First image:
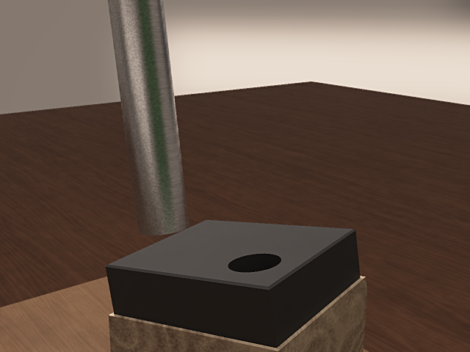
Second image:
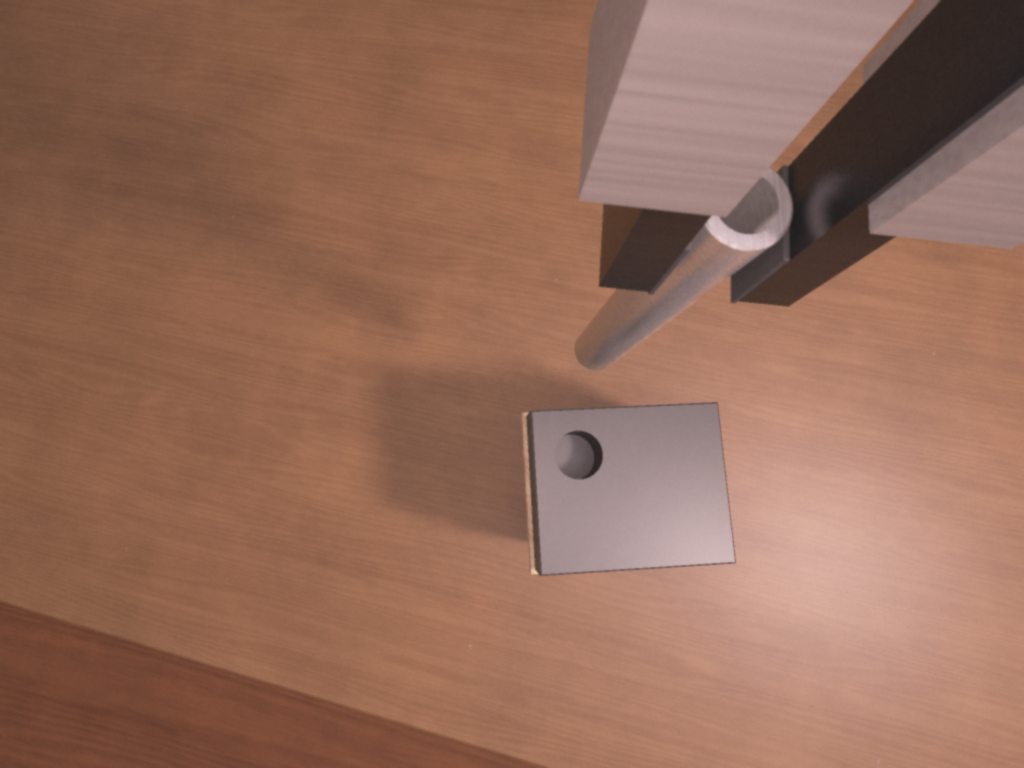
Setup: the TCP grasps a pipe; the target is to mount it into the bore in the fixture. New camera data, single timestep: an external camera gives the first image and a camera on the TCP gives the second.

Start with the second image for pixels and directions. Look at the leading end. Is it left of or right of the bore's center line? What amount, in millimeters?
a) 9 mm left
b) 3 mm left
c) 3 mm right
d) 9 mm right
c

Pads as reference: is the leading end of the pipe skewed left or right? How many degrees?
right, 0.4°

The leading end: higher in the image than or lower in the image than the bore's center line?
higher

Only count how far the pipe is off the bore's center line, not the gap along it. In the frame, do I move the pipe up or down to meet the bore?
down

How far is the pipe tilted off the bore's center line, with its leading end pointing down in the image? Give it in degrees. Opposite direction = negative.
-2.5

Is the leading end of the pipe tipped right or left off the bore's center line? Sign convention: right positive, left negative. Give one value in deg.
0.4
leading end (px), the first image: (163, 228)
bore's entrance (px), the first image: (254, 262)
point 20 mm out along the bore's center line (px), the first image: (247, 210)
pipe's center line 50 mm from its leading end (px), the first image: (143, 68)
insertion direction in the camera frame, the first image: [0.13, 0.97, 0.19]
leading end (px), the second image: (595, 349)
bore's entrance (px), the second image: (578, 454)
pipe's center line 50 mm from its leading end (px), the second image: (625, 320)
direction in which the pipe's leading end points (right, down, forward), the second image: [-0.06, 0.15, 0.99]
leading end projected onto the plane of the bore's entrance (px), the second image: (584, 362)
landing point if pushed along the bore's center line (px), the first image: (175, 301)

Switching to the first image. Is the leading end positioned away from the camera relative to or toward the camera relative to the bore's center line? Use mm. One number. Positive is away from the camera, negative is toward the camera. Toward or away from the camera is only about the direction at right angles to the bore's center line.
-26

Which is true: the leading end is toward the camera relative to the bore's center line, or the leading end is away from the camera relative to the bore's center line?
toward

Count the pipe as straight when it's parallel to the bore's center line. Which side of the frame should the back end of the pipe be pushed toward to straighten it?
Left
